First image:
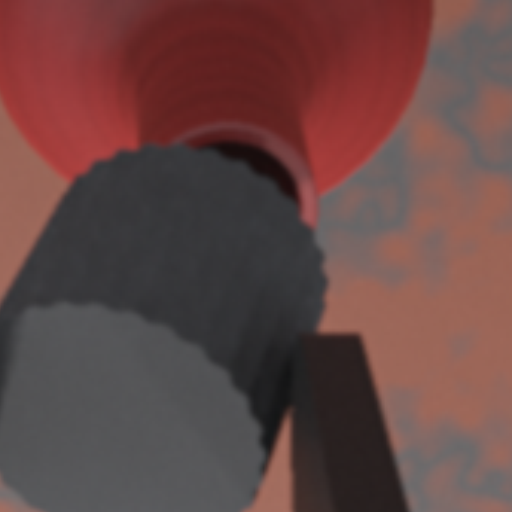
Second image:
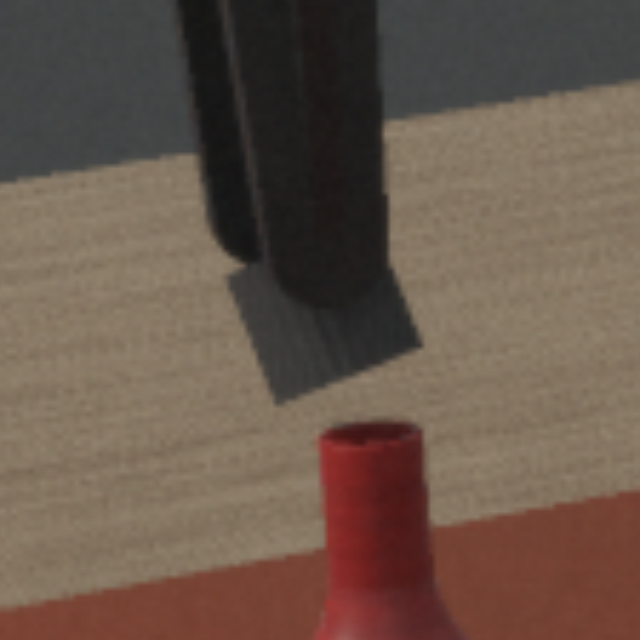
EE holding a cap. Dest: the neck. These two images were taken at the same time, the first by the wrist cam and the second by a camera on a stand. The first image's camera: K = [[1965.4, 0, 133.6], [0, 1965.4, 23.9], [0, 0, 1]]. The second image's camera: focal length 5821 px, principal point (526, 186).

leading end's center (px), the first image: (188, 262)
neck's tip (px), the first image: (228, 209)
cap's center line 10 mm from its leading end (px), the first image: (137, 372)
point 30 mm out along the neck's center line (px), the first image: (257, 468)
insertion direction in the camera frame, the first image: [0.00, -0.31, 0.95]
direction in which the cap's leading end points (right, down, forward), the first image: [0.30, -0.50, 0.81]
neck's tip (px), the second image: (370, 432)
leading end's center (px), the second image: (350, 376)
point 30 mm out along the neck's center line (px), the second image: (347, 155)
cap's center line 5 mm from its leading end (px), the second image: (332, 332)
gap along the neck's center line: 0.0057 m
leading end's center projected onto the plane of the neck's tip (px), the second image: (354, 428)
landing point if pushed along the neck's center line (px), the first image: (186, 222)

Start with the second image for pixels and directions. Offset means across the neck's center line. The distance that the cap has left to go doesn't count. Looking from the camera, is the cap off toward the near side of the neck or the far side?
Far side

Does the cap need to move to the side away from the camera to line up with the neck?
No

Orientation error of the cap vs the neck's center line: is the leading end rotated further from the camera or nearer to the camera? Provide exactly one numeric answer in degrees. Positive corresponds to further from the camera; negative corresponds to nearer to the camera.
-13.7

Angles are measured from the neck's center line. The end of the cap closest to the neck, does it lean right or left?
It leans right.
